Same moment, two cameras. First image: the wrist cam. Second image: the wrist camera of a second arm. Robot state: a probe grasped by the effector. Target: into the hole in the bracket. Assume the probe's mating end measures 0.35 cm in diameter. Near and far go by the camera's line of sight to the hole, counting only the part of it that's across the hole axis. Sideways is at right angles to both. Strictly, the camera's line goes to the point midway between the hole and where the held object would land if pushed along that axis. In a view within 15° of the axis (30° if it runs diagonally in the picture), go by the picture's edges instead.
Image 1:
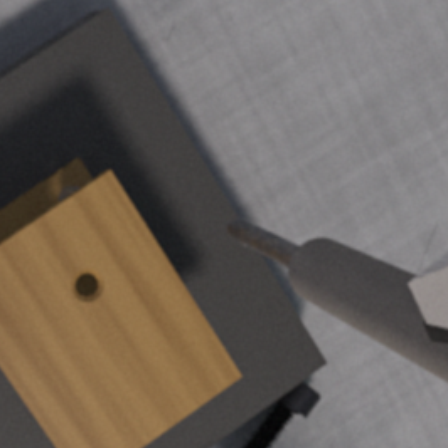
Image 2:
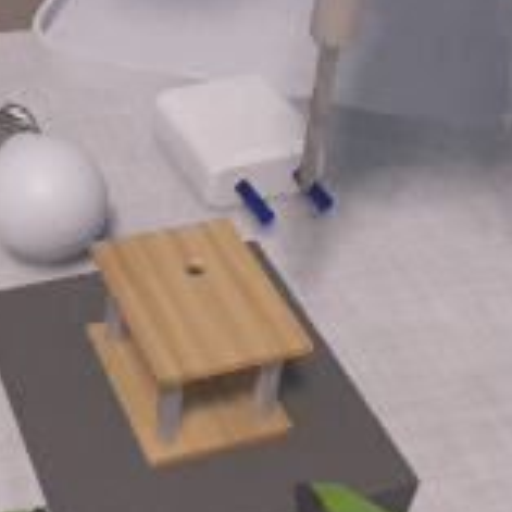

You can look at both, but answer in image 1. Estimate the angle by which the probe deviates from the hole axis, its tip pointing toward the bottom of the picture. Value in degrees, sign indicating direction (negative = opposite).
-1.8
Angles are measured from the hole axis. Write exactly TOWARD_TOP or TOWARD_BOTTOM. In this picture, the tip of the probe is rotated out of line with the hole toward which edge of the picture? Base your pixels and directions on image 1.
TOWARD_TOP
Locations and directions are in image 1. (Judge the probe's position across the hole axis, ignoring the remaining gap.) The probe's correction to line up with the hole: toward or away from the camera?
Toward
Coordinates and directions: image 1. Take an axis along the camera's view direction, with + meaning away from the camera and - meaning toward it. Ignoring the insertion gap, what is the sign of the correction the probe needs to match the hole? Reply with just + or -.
-
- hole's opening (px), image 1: (87, 285)
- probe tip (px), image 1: (228, 224)
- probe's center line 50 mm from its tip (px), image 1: (358, 289)
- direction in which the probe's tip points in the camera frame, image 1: [-0.19, -0.14, 0.97]
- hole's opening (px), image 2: (195, 266)
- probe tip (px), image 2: (303, 198)
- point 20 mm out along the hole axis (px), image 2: (204, 191)
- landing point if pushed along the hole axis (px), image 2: (292, 249)
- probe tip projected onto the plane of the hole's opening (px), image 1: (201, 213)
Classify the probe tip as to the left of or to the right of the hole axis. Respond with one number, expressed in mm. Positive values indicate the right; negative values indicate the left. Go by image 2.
20.4
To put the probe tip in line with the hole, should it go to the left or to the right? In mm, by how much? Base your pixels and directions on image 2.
left, 20.4 mm
